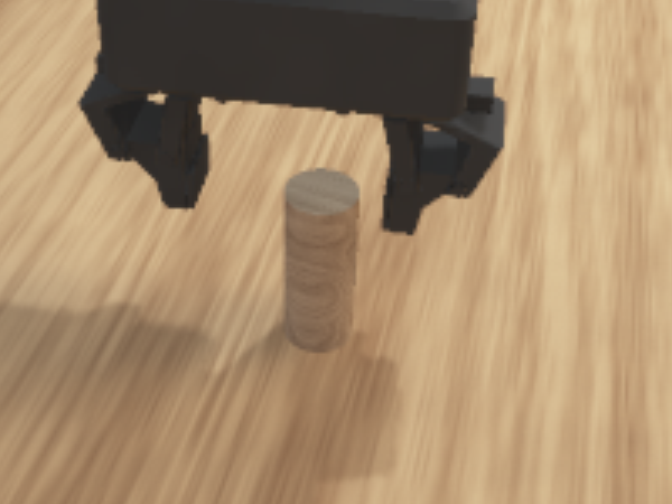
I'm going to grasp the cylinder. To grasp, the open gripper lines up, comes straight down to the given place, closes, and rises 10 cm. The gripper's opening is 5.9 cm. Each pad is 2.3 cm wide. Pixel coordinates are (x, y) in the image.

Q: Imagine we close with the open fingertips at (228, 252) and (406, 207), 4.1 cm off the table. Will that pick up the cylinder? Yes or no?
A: Yes
